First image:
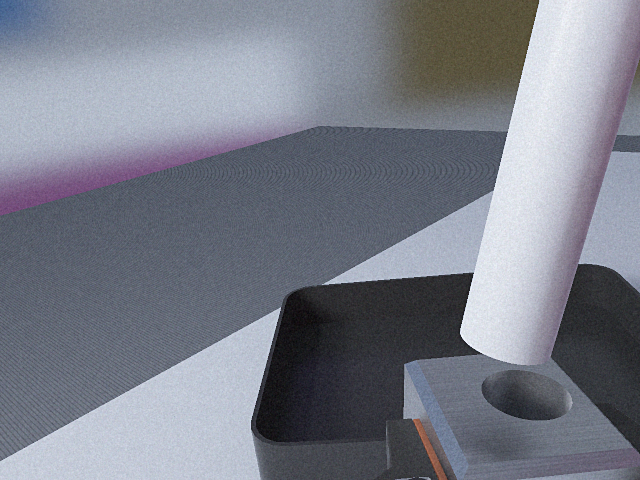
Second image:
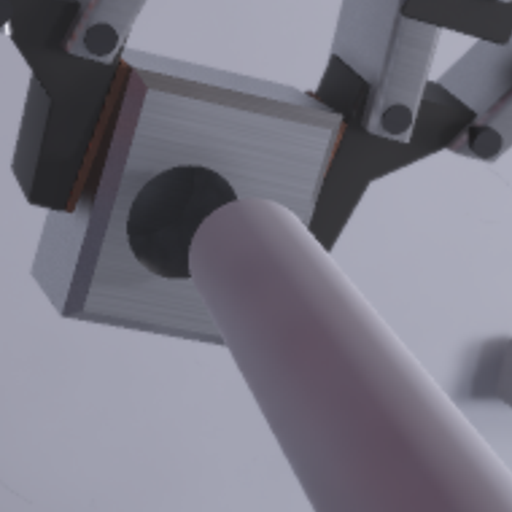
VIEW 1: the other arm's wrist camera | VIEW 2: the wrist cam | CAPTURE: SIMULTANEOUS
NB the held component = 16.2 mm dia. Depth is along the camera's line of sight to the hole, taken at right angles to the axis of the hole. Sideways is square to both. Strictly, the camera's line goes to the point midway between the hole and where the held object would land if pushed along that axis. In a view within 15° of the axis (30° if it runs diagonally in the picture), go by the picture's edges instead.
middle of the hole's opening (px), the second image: (184, 222)
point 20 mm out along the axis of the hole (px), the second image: (238, 273)
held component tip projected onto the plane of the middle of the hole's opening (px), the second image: (217, 229)
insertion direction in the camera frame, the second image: [-0.23, -0.23, 0.95]
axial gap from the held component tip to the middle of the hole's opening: 11.7 mm
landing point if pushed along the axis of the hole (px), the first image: (499, 396)
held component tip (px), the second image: (250, 257)
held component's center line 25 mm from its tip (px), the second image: (296, 326)
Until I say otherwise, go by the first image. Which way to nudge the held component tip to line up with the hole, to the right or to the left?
right
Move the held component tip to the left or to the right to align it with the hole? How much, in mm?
4.6 mm right
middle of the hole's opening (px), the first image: (525, 393)
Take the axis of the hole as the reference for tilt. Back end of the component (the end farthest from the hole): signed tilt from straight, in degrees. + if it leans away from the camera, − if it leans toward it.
5°
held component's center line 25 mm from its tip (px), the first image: (539, 211)
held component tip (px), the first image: (504, 341)
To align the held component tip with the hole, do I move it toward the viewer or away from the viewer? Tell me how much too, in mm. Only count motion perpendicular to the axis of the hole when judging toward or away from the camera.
2.3 mm away
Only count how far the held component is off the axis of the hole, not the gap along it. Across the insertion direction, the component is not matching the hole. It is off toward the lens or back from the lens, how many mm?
Toward the lens, 2.3 mm.
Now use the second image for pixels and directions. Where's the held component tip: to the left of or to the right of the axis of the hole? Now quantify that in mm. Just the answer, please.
5.0 mm right
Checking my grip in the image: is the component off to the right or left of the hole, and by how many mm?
Right, 5.0 mm
